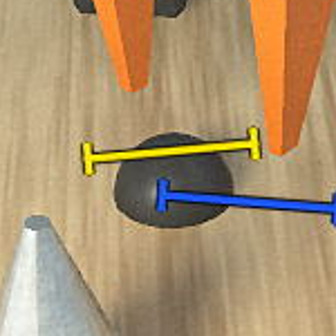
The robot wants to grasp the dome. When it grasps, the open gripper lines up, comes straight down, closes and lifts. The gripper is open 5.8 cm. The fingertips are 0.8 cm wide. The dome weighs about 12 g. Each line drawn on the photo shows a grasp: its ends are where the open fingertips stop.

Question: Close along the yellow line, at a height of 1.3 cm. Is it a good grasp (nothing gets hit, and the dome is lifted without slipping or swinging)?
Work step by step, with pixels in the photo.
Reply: Open fingertips: (87, 158) and (254, 143)
Way in: clear.
The fingers overlap it by 0.8 cm from their tips.
They meet a corner or a slope.
That's too steep for friction to hold.
Answer: No
